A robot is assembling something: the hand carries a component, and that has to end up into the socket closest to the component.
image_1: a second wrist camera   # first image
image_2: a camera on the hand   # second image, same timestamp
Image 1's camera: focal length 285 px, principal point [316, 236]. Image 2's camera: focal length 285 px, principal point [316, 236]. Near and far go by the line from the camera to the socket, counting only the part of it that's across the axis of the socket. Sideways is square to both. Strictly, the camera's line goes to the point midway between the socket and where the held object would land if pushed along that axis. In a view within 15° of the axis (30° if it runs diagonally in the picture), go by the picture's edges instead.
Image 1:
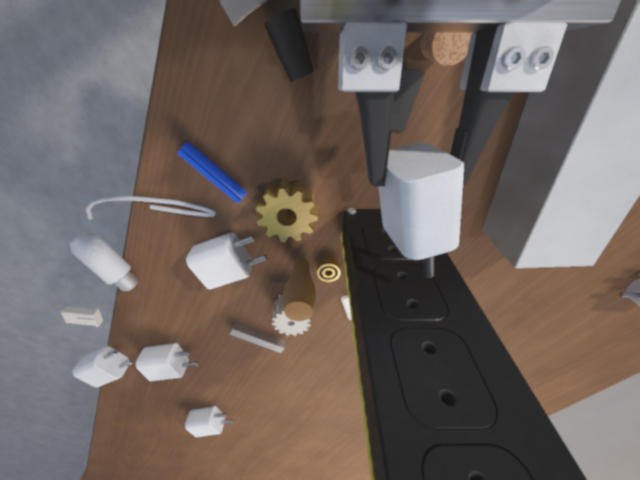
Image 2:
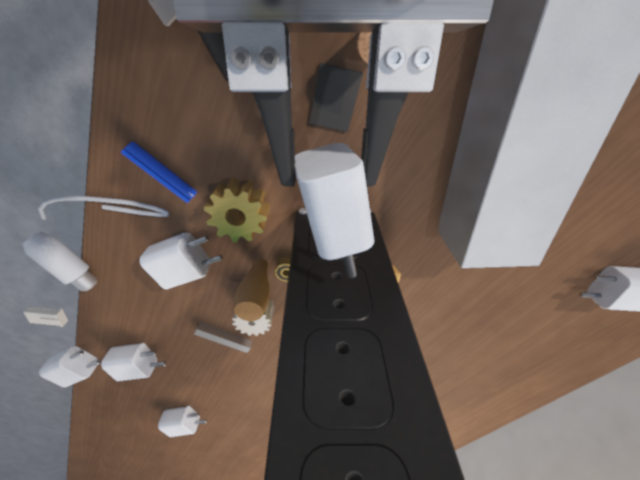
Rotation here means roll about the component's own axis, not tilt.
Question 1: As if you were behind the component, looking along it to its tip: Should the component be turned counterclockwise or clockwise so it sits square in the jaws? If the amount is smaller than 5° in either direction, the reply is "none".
clockwise
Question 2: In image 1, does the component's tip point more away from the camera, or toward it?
away
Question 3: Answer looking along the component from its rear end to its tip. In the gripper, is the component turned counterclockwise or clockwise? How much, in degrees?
counterclockwise, 9°
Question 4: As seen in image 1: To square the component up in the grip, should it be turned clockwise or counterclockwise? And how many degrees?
clockwise, 9°
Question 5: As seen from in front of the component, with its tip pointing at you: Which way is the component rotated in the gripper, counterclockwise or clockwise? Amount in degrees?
clockwise, 9°
